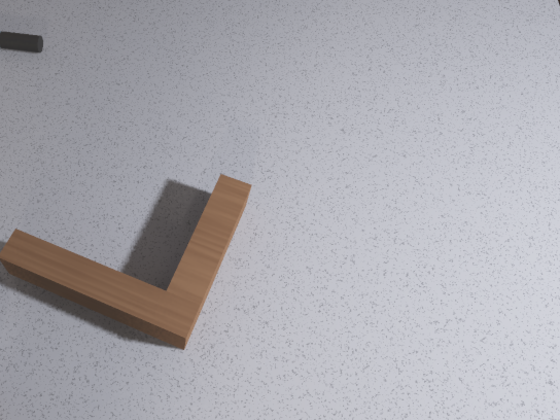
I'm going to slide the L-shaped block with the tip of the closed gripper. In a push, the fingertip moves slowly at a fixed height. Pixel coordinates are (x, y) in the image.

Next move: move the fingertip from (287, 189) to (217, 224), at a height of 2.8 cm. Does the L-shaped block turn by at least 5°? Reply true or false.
true
